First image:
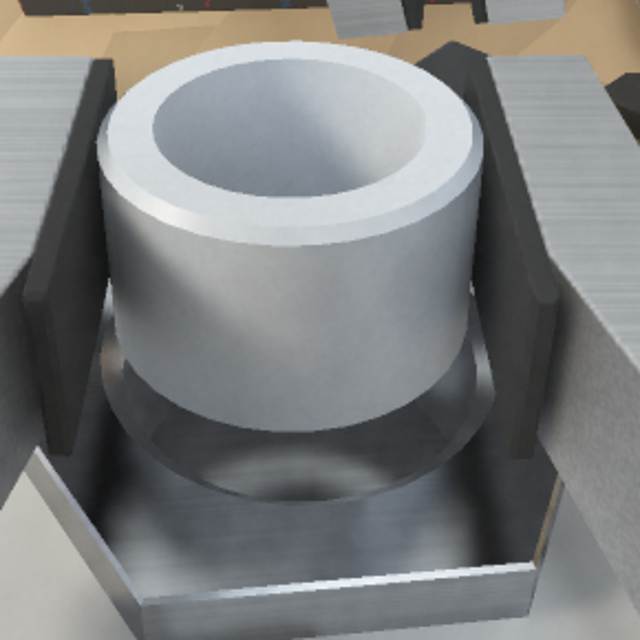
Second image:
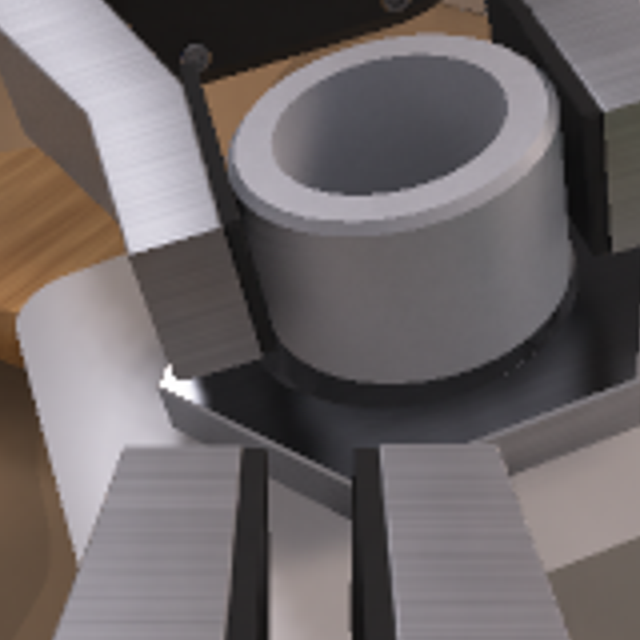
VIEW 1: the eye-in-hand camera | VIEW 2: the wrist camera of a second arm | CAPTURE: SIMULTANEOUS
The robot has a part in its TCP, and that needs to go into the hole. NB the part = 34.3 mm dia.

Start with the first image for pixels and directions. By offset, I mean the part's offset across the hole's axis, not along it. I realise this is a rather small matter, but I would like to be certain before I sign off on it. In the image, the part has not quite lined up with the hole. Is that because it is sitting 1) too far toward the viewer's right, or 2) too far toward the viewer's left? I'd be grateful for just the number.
2
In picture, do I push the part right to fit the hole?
Yes
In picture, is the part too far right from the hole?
No
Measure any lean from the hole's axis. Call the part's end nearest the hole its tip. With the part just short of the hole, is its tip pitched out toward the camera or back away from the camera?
Out toward the camera
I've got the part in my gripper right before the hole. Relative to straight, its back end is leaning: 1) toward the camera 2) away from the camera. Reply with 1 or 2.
2
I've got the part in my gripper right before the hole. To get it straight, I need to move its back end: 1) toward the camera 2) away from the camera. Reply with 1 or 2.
1
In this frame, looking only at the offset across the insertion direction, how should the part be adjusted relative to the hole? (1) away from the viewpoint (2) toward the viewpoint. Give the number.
2
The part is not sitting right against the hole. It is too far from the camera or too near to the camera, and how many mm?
Too far from the camera, by 2.1 mm.
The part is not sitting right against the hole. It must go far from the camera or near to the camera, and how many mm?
Near to the camera, by 2.1 mm.
